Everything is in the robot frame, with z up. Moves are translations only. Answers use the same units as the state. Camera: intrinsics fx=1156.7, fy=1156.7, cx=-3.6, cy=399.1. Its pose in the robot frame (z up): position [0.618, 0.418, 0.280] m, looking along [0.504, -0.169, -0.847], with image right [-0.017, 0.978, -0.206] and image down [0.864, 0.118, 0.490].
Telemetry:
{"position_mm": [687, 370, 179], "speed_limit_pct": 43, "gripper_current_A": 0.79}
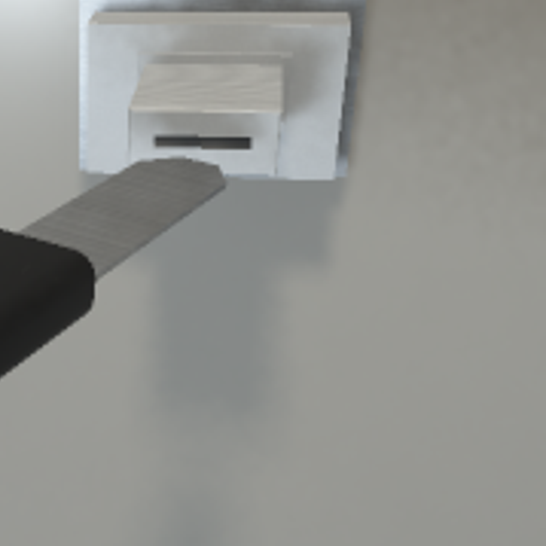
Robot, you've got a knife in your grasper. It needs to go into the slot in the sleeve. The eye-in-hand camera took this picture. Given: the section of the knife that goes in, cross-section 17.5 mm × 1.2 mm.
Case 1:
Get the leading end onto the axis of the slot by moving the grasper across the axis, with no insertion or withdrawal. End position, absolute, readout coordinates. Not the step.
[687, 370, 179]
